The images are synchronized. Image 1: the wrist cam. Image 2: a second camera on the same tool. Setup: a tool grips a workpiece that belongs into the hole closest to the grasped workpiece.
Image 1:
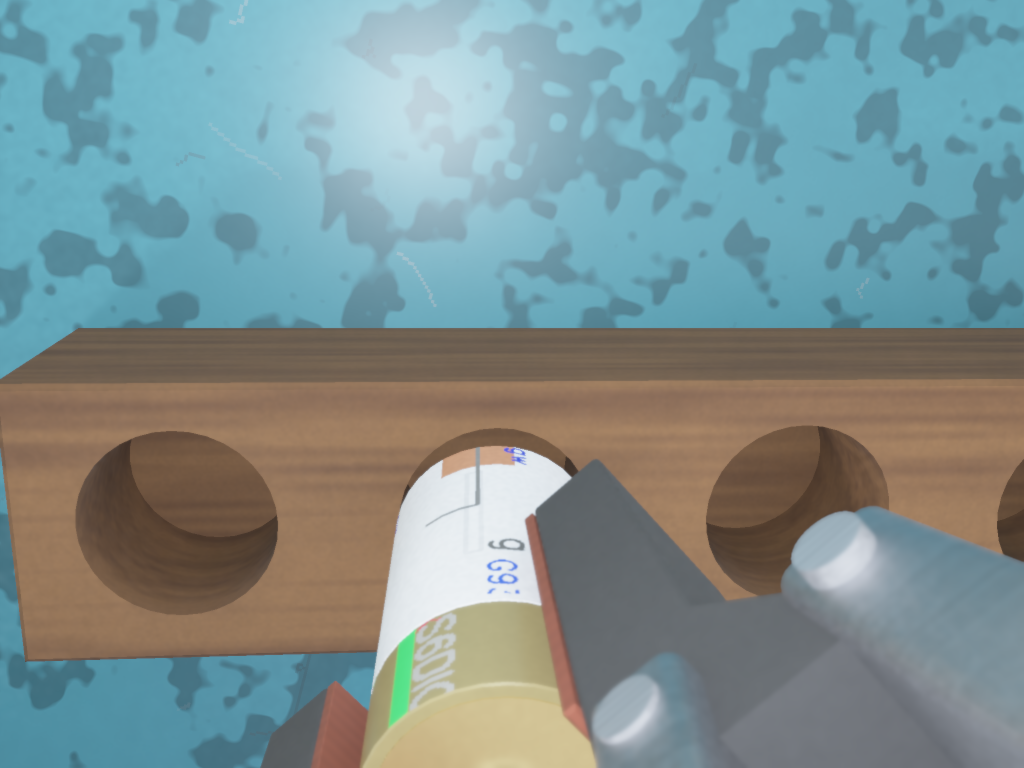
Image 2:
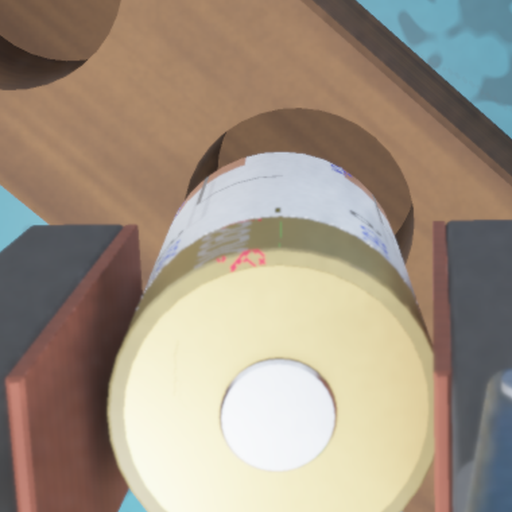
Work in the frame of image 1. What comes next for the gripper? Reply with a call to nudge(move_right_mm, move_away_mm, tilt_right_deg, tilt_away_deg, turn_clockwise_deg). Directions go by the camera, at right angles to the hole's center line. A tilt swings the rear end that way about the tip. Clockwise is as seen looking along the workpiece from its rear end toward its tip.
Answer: nudge(0.5, 2.6, 4, -5, 0)
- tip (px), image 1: (495, 535)
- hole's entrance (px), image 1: (495, 520)
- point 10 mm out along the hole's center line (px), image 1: (500, 548)
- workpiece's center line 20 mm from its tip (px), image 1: (498, 619)
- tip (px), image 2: (281, 266)
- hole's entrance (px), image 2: (299, 222)
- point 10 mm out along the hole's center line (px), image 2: (291, 242)
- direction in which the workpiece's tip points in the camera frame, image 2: [-0.12, -0.19, 0.97]
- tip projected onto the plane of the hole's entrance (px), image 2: (291, 241)
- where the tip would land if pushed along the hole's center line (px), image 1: (490, 504)
